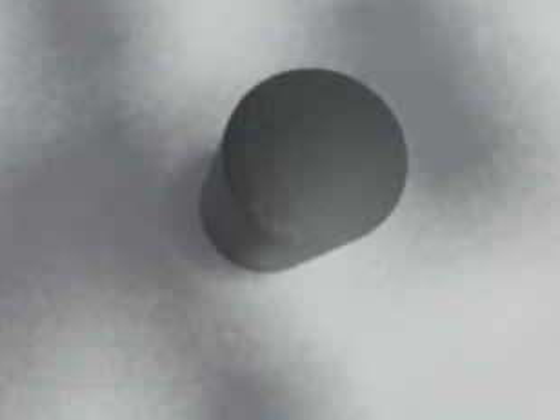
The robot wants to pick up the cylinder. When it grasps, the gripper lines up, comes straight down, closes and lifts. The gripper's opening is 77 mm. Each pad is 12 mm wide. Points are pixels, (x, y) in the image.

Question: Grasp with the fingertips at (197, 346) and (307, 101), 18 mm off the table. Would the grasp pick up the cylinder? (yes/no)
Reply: yes
